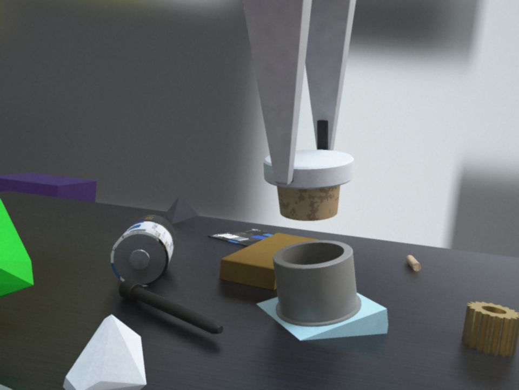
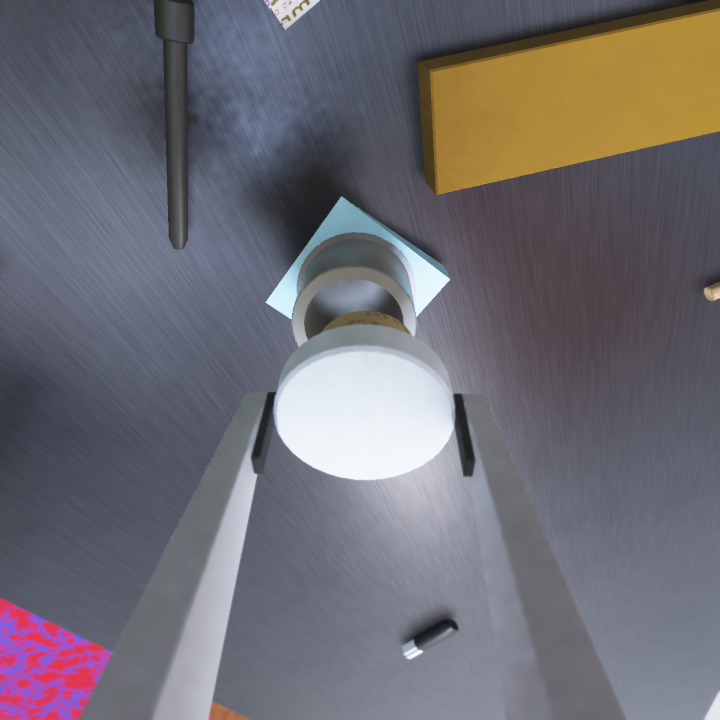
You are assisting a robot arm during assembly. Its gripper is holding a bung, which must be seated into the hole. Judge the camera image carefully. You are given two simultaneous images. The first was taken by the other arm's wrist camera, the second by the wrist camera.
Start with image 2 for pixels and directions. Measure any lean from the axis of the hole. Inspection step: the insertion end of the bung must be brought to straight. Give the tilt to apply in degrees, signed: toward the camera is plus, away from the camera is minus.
-6°
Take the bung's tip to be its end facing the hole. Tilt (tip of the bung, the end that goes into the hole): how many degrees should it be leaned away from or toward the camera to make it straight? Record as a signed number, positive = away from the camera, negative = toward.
6°
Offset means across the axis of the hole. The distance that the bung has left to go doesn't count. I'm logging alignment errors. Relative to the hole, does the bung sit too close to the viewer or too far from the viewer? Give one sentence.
It sits too close to the viewer.
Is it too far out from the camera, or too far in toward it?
Too far in toward the camera, 1 mm.
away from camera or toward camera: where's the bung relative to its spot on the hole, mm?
toward camera, 1 mm
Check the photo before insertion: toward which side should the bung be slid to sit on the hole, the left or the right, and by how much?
The left, 4 mm
